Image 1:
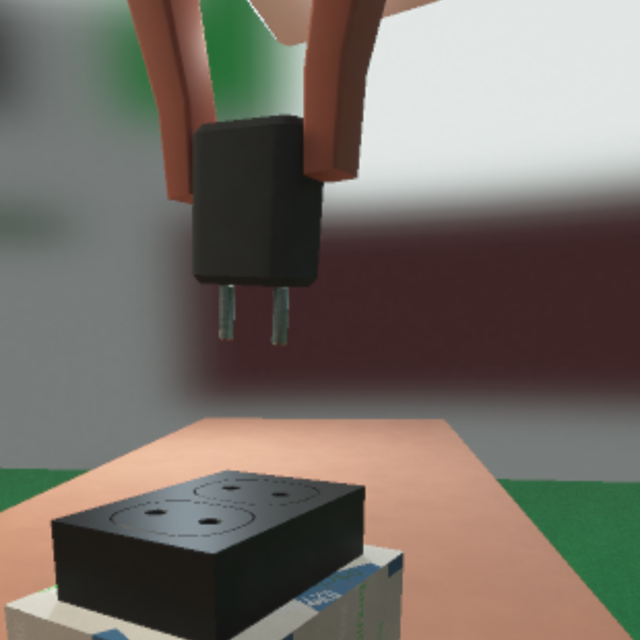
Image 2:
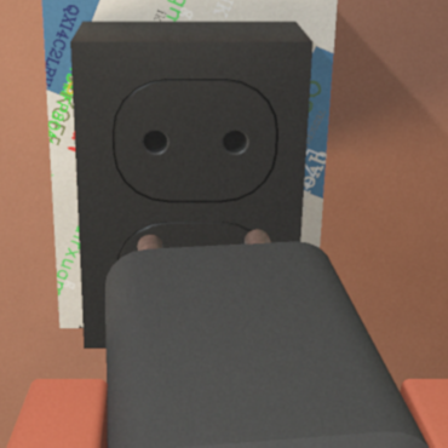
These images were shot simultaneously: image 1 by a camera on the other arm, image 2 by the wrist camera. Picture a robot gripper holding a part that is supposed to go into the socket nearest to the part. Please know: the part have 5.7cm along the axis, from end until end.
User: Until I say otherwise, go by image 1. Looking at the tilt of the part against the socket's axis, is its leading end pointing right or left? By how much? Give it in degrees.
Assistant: 3° left
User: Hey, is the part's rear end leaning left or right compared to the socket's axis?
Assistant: right
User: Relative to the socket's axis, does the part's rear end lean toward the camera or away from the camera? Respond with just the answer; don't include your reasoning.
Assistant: toward
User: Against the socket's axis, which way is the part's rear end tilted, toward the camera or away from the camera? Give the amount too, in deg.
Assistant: 6° toward
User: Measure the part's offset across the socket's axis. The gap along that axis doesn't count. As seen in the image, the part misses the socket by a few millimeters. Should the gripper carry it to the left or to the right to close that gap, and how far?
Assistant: To the right, 0.6 mm
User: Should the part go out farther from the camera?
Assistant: Yes
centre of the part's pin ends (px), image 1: [252, 342]
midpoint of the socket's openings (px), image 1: [255, 491]
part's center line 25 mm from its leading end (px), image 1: [255, 252]
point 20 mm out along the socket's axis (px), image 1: [255, 428]
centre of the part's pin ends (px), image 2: [203, 241]
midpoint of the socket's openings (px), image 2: [195, 142]
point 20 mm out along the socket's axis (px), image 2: [198, 176]
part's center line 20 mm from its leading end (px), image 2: [221, 312]
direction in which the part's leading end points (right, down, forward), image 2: [-0.10, -0.36, 0.93]
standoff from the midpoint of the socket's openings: 4.59 cm
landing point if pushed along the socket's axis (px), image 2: [195, 146]
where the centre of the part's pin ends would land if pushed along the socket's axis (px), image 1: [253, 491]
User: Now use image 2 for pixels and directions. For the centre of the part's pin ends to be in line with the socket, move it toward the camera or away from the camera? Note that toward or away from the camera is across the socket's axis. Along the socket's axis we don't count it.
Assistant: toward
